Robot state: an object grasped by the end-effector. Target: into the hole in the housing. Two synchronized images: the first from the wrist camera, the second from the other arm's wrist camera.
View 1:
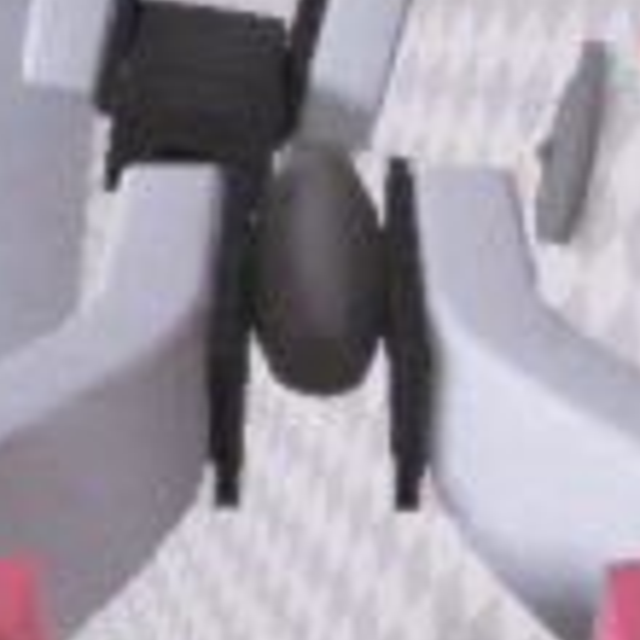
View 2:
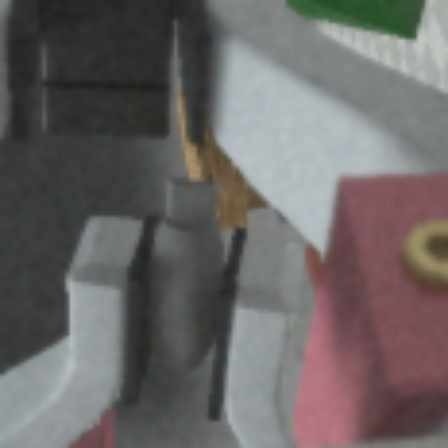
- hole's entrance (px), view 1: [190, 159]
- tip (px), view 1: [318, 146]
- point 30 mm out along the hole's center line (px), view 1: [156, 370]
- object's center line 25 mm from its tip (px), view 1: [318, 322]
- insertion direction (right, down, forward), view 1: [0.01, -0.49, 0.87]
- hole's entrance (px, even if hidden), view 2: [108, 115]
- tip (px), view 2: [192, 181]
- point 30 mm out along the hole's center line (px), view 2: [108, 299]
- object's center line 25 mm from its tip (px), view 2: [182, 332]
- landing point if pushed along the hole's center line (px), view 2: [194, 147]
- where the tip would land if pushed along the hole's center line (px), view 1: [319, 119]
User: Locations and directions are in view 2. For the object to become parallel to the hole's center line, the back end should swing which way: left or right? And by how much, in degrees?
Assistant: 0°
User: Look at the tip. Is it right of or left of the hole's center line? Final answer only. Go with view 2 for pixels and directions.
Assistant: right
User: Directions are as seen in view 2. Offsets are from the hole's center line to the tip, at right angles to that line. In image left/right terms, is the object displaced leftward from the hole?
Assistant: No
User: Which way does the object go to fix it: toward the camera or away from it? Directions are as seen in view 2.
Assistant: Away from the camera, 5.4 mm.
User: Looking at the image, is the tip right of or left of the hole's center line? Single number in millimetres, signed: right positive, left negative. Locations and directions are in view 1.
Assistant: 9.9
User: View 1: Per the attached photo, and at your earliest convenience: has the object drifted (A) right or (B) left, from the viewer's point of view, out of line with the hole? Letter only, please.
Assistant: A
